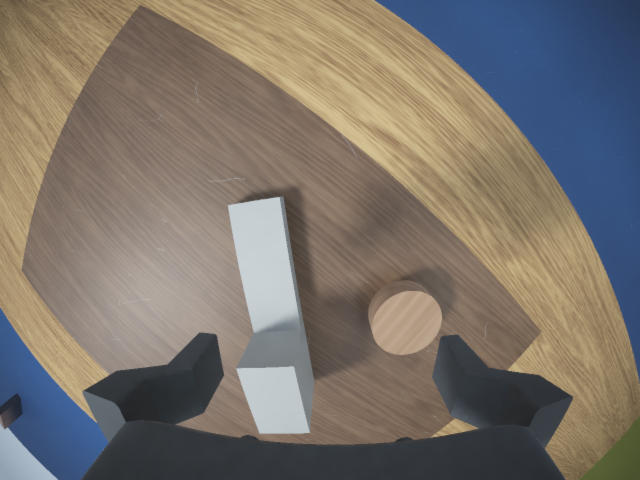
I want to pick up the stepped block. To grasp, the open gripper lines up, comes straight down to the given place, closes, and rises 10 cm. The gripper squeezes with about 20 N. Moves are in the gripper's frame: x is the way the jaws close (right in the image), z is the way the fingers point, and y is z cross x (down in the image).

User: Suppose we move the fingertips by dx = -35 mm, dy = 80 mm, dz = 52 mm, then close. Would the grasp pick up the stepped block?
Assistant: Yes.

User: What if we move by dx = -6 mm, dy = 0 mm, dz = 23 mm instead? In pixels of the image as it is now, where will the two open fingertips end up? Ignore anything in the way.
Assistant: [224, 331] and [409, 334]

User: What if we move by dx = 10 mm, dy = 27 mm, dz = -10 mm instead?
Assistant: [243, 416] and [450, 413]

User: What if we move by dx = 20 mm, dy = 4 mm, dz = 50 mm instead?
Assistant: [281, 317] and [438, 315]

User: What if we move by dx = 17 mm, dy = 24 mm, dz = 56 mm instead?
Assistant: [281, 342] and [427, 340]

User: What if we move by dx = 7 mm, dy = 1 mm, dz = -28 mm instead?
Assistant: [214, 399] and [474, 396]

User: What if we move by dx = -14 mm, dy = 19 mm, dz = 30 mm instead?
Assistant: [220, 353] and [388, 358]

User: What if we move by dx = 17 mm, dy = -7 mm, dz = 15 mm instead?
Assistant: [264, 330] and [460, 326]

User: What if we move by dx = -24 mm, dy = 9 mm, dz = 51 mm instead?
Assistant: [214, 320] and [367, 325]
